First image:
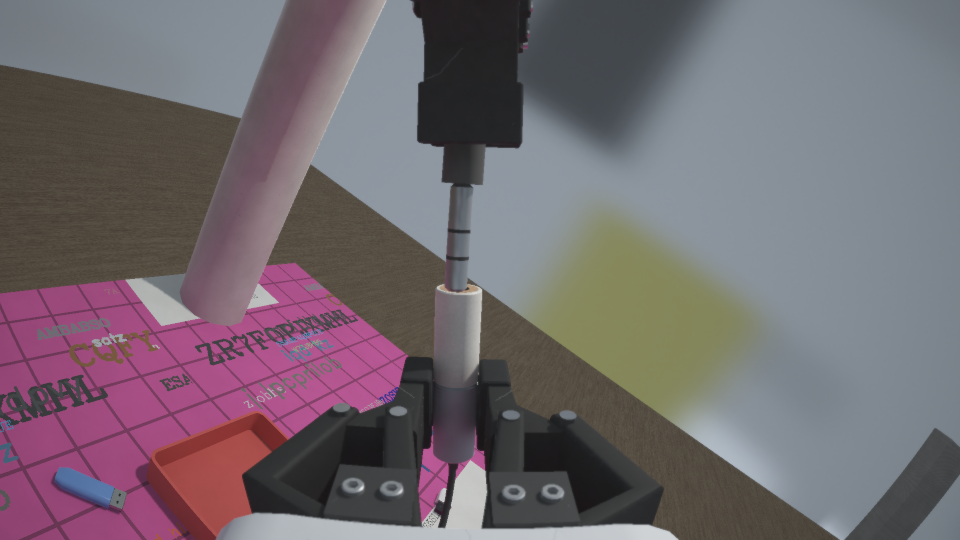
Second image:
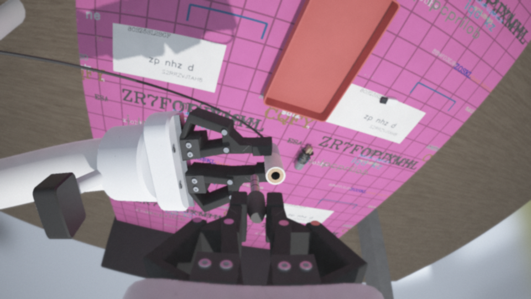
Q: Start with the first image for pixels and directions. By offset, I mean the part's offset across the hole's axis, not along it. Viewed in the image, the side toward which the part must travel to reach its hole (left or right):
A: Right
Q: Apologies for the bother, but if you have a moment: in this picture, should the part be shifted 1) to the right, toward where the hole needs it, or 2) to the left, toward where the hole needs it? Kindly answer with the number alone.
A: 1
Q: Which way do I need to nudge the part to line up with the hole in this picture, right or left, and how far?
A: Right, 1.0 mm
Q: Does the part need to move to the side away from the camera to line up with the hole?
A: Yes
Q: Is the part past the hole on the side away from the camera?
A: No
